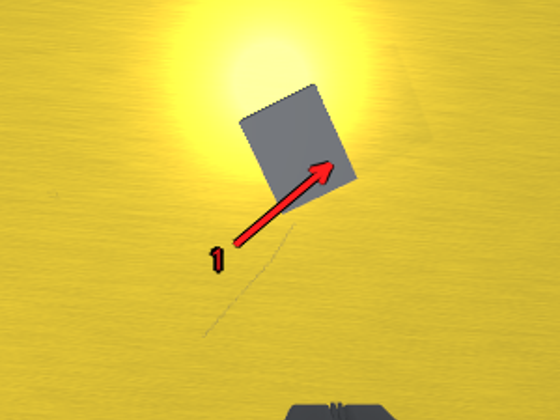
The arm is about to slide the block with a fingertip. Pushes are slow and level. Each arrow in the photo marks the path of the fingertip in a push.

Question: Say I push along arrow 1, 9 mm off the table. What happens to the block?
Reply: It slides, and turns counterclockwise by about 50° (seen from above).
